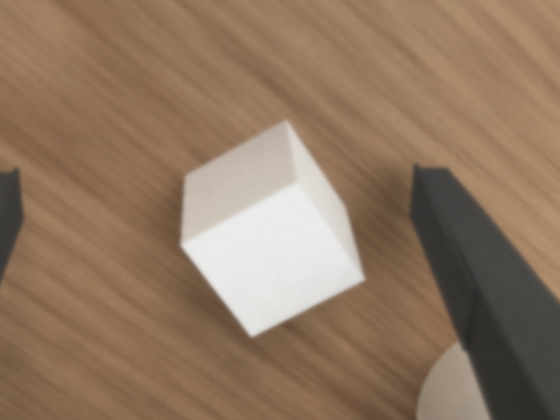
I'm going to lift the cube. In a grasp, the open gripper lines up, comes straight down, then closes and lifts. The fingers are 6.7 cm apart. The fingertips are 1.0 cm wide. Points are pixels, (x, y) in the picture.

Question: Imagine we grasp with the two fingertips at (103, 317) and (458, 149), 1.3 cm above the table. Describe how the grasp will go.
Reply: It's held firmly, and lifts cleanly.
